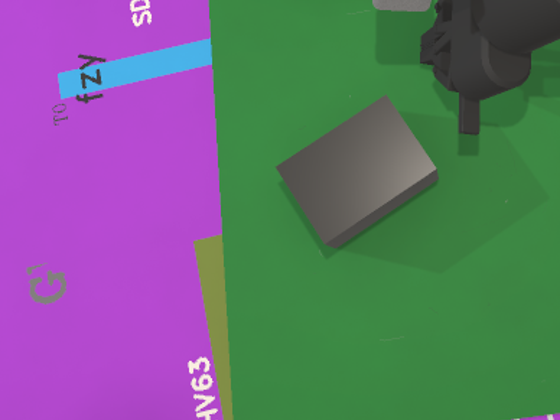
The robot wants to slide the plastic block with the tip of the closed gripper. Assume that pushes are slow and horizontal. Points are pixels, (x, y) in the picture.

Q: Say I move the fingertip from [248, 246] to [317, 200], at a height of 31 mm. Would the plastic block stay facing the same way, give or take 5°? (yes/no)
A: yes
